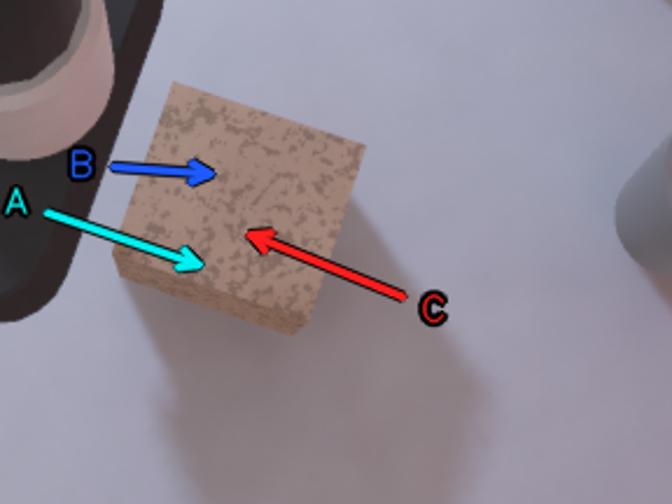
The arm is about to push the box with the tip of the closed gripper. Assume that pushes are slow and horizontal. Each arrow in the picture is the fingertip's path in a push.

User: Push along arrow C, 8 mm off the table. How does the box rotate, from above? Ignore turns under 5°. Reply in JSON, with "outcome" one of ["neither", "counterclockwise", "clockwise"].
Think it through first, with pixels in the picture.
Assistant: The push goes from (402, 296) to (250, 234).
In the picture, it goes mostly left.
The center of mass is at (235, 215). Projected to the push's height, it's at (232, 226).
The push's line passes through the center of mass.
Pushing left, through the center of mass, slides it with almost no turn.
Answer: {"outcome": "neither"}
